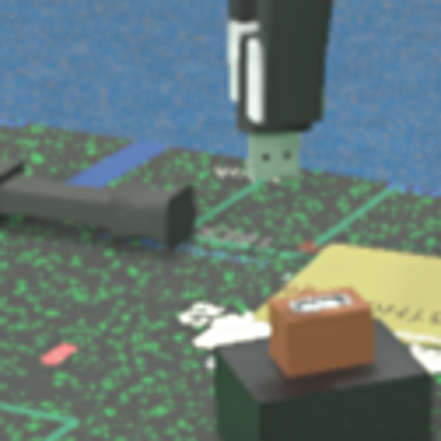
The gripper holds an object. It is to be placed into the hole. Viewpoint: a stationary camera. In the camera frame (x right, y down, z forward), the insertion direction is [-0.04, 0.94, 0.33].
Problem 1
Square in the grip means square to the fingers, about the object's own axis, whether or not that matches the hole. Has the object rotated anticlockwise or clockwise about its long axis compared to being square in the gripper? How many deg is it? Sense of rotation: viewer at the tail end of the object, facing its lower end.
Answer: Can't tell exactly from this view: probably between 26° clockwise and 7° anticlockwise. A closer look or another angle would help.

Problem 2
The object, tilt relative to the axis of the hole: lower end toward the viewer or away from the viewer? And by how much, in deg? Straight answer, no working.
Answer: toward, 3°

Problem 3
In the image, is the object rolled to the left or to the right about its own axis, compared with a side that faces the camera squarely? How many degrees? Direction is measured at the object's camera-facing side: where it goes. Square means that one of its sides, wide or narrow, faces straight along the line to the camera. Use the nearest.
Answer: Hard to tell from this view: probably between 0° and 33° right. I'd look again from closer, or from another side.

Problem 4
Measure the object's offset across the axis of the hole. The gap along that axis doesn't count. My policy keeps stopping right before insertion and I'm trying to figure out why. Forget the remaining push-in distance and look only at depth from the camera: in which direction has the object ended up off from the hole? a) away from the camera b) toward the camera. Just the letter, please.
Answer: a

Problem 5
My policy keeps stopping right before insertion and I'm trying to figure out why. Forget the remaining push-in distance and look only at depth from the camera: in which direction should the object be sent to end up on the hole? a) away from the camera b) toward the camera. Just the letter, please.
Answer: b

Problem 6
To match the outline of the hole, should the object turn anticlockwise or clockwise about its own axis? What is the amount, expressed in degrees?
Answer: Can't tell exactly from this view: probably between 16° clockwise and 18° anticlockwise. I'd look again from closer, or from another side.

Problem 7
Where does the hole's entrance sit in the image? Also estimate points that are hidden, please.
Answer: [320, 302]

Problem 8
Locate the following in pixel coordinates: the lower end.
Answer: [273, 175]

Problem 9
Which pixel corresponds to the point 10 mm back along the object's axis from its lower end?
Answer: [274, 137]

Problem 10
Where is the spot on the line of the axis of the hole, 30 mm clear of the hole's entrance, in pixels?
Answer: [319, 190]

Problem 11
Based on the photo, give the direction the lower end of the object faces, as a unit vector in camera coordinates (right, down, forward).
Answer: [-0.08, 0.96, 0.27]

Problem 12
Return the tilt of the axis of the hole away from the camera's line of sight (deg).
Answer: 66°

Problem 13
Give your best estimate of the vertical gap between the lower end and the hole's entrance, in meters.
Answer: 0.0310 m

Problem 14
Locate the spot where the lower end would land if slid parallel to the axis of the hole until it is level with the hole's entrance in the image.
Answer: [275, 291]
